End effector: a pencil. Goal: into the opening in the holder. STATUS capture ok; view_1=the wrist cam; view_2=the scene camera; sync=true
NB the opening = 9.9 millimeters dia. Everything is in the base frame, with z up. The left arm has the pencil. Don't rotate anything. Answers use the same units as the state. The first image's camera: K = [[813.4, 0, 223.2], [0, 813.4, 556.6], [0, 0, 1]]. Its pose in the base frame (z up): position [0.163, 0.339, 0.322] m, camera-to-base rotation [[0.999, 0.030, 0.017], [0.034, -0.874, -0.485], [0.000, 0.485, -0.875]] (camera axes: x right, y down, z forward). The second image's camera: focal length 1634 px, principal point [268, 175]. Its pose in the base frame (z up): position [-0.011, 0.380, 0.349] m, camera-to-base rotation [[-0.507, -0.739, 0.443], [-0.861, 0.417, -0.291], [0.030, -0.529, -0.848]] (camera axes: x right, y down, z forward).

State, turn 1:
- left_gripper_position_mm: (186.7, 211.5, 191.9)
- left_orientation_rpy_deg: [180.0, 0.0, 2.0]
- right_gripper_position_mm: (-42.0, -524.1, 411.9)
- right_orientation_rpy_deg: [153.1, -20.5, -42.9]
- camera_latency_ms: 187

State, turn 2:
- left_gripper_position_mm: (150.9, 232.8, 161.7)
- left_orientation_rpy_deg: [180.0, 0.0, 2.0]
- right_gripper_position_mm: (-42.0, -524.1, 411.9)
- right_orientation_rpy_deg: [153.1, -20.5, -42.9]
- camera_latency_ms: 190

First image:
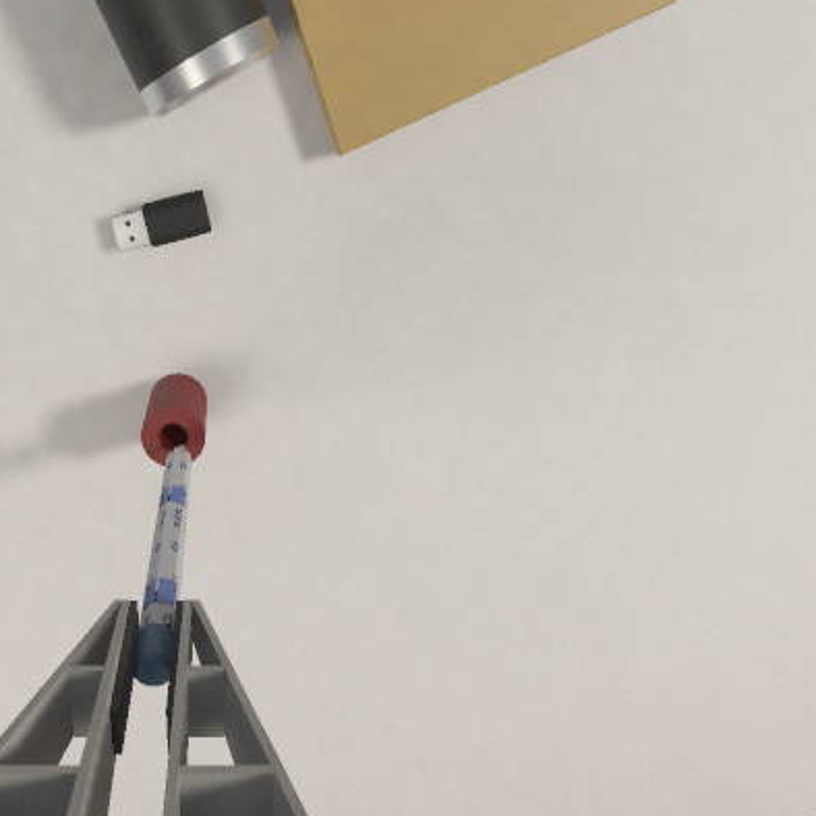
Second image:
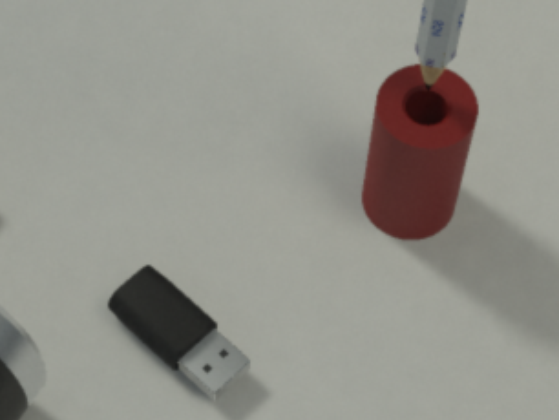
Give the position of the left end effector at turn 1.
(186.7, 211.5, 191.9)

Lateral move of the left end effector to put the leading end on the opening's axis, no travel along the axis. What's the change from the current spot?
(-3.1, 2.1, 0.0)
